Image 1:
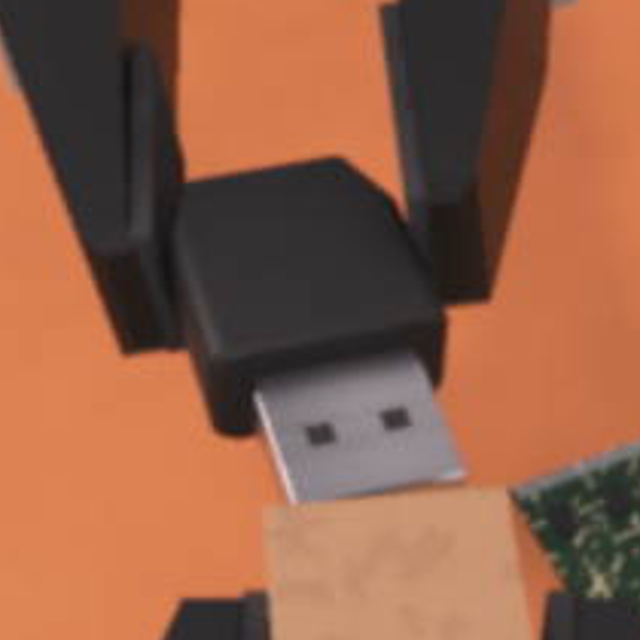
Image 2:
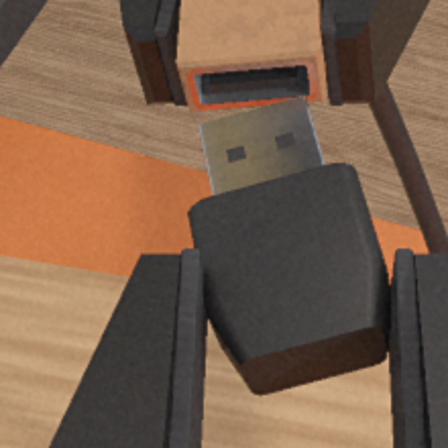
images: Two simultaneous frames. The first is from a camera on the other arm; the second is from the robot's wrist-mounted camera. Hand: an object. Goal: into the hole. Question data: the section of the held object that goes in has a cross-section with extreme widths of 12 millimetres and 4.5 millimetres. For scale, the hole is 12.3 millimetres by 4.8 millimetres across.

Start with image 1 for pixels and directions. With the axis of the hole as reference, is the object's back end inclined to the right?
no
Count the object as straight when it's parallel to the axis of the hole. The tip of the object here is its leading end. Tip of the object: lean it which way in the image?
Left
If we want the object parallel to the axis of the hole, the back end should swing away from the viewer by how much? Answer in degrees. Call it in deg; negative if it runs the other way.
0
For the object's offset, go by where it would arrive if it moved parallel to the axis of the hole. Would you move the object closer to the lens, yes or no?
Yes
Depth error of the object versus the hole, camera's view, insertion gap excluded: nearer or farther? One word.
farther
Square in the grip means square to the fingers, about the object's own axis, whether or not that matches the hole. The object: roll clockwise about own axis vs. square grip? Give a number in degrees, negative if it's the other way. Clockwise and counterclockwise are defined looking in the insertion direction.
-10
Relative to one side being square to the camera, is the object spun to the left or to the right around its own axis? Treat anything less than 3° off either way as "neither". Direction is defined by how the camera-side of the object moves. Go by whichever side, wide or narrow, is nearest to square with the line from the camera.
right
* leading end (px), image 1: (381, 511)
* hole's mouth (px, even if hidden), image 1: (384, 527)
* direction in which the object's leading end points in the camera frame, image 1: [0.30, 0.78, -0.55]
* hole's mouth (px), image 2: (252, 85)
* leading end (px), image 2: (254, 121)
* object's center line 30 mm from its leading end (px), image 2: (313, 355)
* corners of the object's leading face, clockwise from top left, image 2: (196, 123), (304, 93), (311, 120), (206, 149)
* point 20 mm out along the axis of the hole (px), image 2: (249, 232)
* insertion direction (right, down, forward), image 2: [0.00, -0.80, 0.61]
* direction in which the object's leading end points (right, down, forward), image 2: [-0.19, -0.78, 0.60]
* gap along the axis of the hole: 3.0 mm
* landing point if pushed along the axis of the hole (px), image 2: (255, 101)
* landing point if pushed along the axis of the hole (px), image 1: (386, 549)
